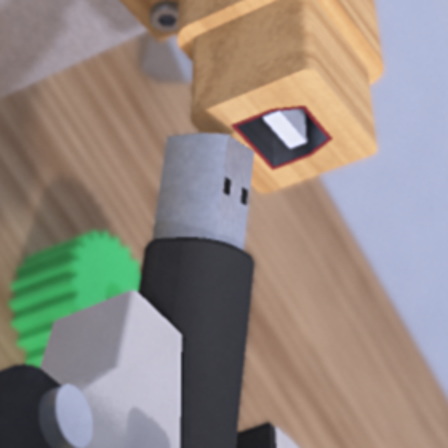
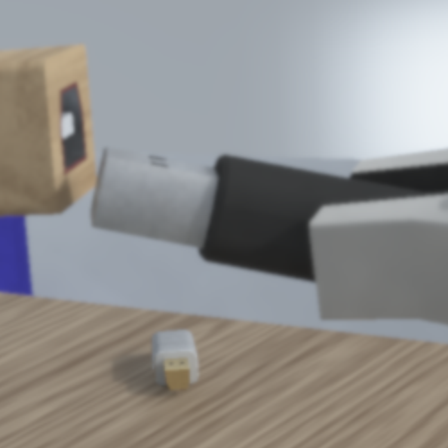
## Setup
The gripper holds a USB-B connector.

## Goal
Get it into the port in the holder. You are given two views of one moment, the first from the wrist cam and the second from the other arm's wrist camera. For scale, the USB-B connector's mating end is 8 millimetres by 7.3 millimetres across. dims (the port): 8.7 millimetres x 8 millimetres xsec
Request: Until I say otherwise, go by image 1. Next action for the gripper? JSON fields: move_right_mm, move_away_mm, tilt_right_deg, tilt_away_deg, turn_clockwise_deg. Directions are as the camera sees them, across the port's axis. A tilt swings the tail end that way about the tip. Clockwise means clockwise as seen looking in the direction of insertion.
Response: {"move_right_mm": 8.1, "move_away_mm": 3.5, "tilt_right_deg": 7, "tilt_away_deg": -21, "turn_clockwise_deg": -1}
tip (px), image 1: (213, 144)
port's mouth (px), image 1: (285, 135)
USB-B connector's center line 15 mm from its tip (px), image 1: (197, 277)
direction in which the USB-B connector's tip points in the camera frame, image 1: [0.13, -0.90, 0.42]
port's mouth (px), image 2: (72, 126)
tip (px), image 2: (97, 184)
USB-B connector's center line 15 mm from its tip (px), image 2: (237, 211)
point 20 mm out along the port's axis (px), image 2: (256, 116)
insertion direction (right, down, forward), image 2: [-0.94, 0.01, 0.33]
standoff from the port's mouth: 4.2 mm
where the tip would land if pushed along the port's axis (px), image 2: (59, 186)
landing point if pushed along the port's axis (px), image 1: (214, 116)

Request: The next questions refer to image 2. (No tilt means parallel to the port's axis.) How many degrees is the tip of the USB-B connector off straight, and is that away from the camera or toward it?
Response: 17°, toward the camera

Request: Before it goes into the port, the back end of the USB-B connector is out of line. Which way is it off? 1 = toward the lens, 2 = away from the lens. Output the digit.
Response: 2
